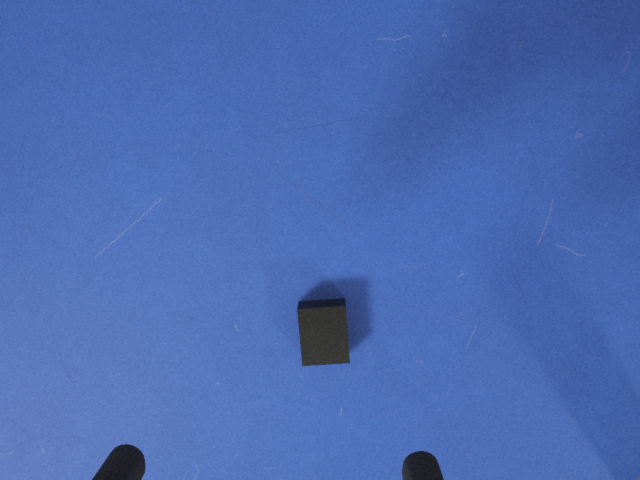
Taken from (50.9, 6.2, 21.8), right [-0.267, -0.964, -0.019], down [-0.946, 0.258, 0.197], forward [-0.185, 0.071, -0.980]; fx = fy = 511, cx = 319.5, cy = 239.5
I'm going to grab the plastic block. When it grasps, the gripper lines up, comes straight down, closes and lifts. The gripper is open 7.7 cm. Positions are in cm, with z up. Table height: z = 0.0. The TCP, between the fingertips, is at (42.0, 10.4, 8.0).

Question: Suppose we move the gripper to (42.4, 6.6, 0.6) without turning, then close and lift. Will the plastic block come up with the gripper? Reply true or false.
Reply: true

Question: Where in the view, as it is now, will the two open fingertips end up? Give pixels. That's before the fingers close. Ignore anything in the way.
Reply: (283, 328) and (459, 331)

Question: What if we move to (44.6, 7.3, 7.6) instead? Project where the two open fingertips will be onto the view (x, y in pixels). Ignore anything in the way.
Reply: (220, 351) and (479, 357)

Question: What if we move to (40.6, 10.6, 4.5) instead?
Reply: (186, 435) and (391, 440)

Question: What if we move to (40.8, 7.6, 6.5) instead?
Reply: (254, 444) and (486, 449)

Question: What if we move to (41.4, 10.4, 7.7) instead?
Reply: (157, 472) and (404, 477)

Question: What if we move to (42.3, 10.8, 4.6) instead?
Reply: (165, 399) and (374, 404)
